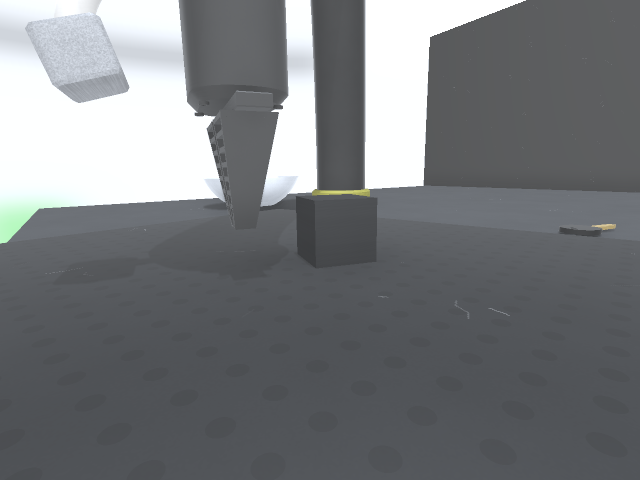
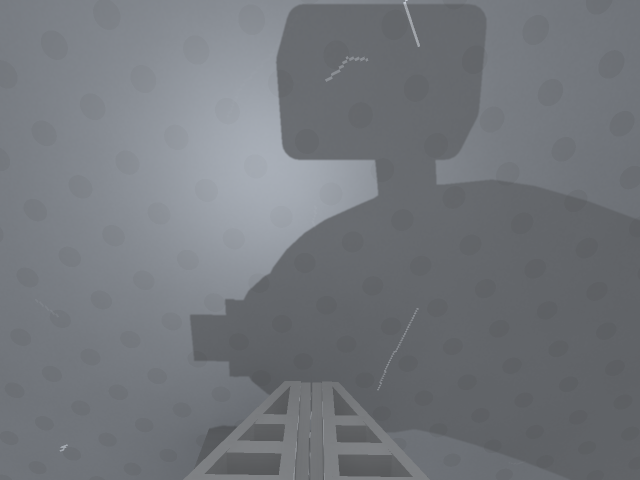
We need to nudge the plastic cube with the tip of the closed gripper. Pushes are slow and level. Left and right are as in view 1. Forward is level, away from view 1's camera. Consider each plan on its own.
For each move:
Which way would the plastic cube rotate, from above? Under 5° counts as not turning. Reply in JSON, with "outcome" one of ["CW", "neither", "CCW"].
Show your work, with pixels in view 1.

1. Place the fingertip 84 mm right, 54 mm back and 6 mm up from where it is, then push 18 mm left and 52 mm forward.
Center of mass: [334, 227]
Path: [421, 231] to [361, 215]
Looking along the push, its line passes 12 mm right of the center of mass.
Pushing on the right turns it counterclockwise.
Answer: {"outcome": "CCW"}

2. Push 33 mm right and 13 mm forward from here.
Center of mass: [334, 227]
Path: [243, 227] to [303, 222]
Looking along the push, its line passes 17 mm left of the center of mass.
Pushing on the left turns it clockwise.
Answer: {"outcome": "CW"}

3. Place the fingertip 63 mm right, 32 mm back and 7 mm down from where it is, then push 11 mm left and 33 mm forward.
Center of mass: [334, 227]
Path: [363, 250] to [336, 237]
The line of the push goes through the center of mass.
That leaves almost no lever to turn it.
Answer: {"outcome": "neither"}
